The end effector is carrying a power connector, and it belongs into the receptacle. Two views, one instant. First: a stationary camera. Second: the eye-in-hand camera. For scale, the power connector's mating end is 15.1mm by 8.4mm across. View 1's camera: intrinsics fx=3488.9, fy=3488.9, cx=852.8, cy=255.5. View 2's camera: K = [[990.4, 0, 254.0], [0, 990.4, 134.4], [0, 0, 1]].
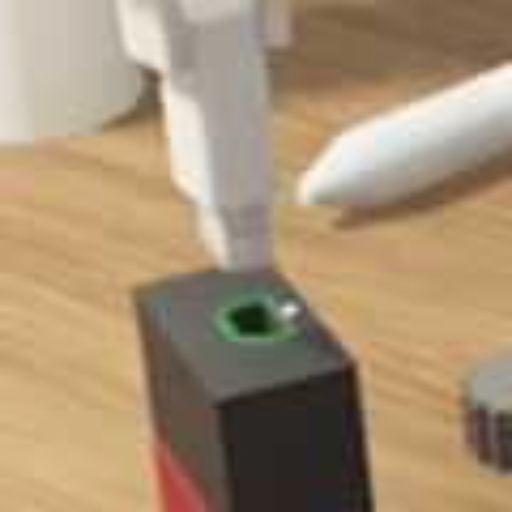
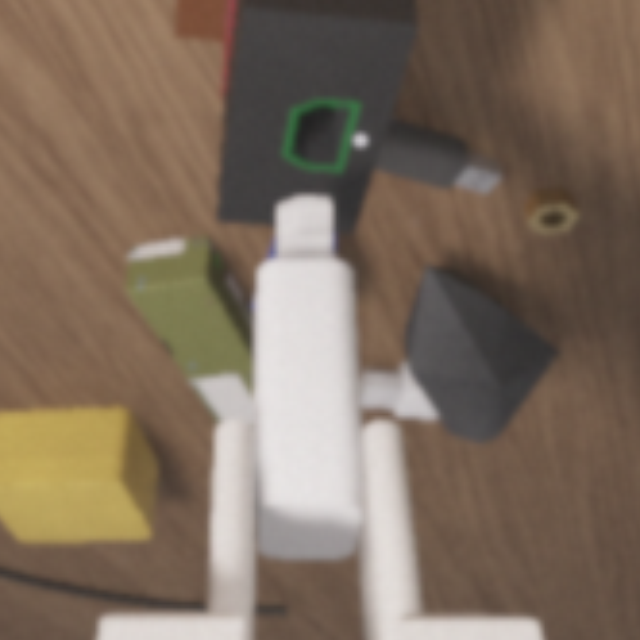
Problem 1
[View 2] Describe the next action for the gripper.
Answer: Twist the power connector 6 deg clockwise, as seen from its rear end. Shift the power connector 3 mm right and 4 mm to the near side. Then guide it straight in.
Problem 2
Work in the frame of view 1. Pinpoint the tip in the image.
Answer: [237, 255]
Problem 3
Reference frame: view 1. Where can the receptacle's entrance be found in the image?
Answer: [253, 320]
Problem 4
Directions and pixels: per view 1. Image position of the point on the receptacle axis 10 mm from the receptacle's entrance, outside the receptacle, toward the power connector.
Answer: [246, 273]
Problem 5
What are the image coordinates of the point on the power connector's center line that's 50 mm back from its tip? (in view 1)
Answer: [204, 4]
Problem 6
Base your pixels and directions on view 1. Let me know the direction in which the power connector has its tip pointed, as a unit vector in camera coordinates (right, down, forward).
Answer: [0.04, 0.90, 0.43]
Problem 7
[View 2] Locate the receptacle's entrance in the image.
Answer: [319, 135]
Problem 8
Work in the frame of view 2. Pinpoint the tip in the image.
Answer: [302, 225]
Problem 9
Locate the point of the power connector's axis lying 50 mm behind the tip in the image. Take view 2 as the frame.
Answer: [307, 526]
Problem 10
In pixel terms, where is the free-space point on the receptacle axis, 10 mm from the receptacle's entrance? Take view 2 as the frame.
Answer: [320, 180]
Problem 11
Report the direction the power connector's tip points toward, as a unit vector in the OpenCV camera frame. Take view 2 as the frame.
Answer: [0.02, -0.73, 0.68]
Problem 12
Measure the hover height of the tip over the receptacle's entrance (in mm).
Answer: 16 mm
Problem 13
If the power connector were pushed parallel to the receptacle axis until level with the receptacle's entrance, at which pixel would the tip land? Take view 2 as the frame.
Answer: [301, 151]
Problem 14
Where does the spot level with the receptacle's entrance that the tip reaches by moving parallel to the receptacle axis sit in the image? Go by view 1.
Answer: [248, 333]
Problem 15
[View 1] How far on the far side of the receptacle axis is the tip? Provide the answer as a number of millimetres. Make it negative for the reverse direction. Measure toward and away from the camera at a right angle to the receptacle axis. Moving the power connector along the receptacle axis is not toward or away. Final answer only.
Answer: -5
